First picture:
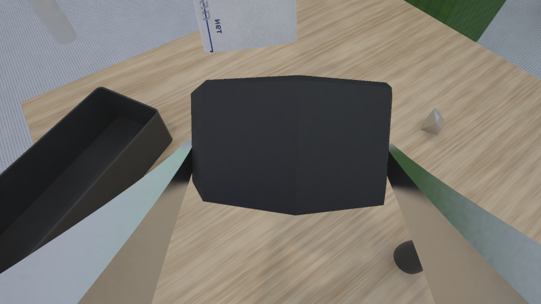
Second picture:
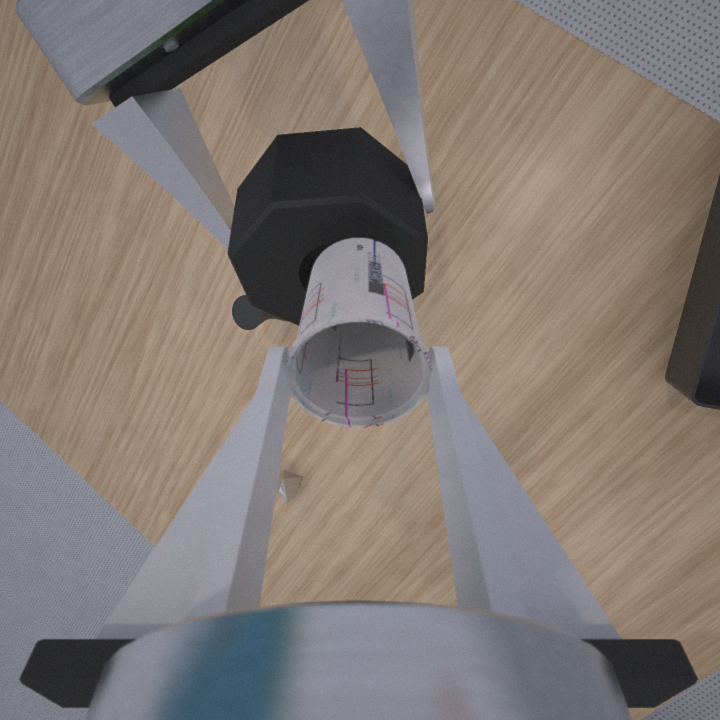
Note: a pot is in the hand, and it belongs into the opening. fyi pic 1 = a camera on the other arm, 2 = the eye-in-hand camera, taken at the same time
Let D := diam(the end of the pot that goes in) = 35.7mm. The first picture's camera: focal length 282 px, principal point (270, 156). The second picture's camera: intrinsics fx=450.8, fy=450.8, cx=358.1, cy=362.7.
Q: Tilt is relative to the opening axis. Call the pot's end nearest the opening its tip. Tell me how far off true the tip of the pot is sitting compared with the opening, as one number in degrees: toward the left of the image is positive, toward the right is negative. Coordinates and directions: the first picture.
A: -8°
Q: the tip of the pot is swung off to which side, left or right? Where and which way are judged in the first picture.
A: right
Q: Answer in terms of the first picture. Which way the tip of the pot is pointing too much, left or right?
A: It points too much to the right.
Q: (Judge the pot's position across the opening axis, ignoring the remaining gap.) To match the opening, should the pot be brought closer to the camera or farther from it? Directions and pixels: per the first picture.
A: Farther
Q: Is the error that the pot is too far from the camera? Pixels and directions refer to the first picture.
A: No
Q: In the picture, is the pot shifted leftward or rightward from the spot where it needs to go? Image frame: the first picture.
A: It's shifted leftward.
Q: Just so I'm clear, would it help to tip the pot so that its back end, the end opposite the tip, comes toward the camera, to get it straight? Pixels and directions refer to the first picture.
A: No
